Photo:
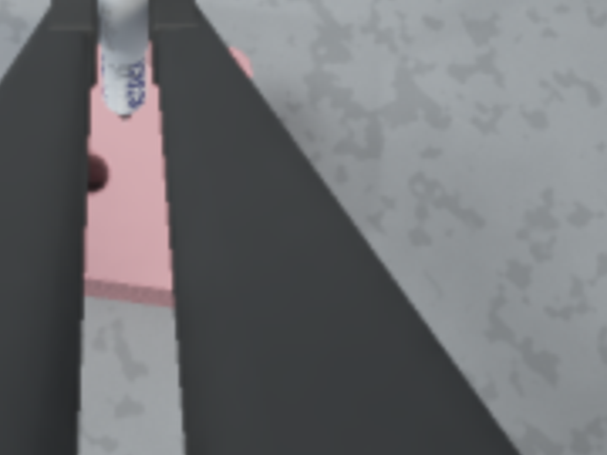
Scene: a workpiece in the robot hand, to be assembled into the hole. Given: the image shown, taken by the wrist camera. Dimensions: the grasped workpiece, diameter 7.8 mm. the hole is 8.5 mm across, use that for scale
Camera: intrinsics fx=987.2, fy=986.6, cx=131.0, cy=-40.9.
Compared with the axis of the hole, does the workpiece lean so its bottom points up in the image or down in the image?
Down
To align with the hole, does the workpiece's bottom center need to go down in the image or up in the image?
Down
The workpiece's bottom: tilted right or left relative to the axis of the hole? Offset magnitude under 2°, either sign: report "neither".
neither
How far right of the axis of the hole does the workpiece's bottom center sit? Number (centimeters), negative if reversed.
0.75
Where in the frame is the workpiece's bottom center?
(125, 120)
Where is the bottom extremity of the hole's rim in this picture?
(88, 193)
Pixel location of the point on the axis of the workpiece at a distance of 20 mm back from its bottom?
(124, 69)
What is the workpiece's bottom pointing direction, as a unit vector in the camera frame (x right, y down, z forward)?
[0.00, 0.57, 0.82]
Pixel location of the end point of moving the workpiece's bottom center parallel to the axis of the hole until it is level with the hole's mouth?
(126, 149)
